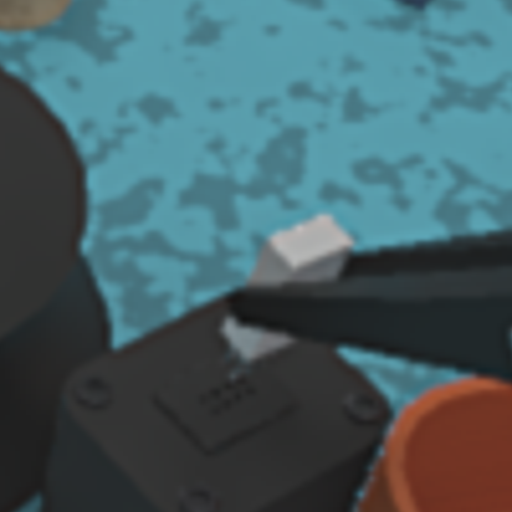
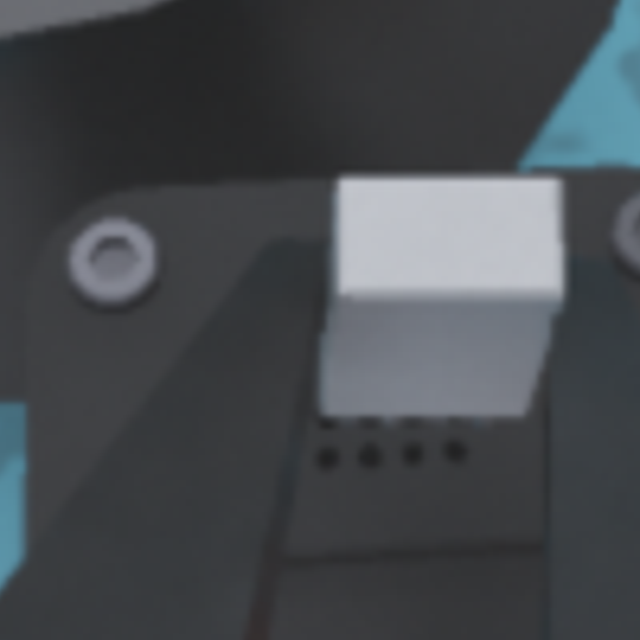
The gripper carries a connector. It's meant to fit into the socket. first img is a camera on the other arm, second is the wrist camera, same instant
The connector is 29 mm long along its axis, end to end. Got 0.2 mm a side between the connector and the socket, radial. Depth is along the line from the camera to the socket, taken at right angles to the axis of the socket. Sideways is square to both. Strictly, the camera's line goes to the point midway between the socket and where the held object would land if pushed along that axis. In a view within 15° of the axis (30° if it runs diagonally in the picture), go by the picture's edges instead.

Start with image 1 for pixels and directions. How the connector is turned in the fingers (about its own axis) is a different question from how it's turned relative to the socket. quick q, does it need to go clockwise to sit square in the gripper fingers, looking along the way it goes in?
yes
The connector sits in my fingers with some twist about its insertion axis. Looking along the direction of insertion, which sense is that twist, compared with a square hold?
Counterclockwise
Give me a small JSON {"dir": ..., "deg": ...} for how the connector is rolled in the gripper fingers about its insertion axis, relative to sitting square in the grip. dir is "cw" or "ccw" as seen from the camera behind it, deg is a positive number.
{"dir": "ccw", "deg": 5}
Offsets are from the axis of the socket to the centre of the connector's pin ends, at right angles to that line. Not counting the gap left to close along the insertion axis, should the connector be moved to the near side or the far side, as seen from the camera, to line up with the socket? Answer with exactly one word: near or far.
near
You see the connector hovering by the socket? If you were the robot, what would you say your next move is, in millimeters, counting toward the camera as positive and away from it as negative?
+0.6 mm
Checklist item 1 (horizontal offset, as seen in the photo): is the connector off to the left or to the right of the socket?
Right
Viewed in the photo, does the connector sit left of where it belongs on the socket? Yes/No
No
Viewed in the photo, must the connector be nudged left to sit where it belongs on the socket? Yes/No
Yes
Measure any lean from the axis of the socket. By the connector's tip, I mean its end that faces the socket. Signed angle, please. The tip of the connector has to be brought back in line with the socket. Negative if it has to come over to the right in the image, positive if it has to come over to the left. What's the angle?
-6°
